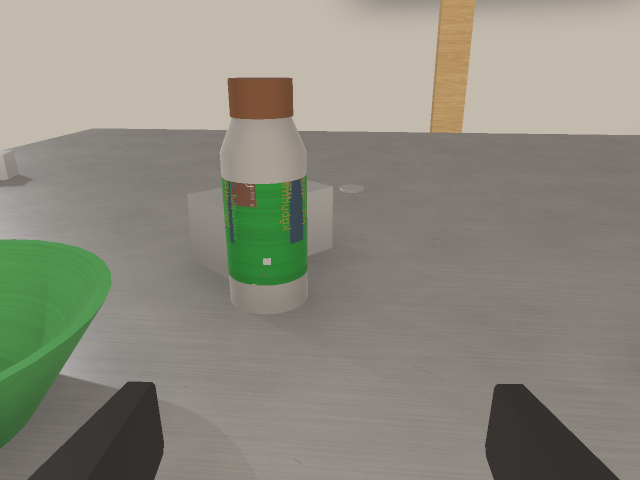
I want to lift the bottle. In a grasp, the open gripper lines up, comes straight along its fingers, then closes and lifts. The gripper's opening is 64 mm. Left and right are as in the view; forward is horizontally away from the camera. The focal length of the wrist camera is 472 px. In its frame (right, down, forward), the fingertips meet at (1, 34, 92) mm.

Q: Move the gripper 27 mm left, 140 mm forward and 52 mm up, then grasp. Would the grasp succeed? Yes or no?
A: Yes
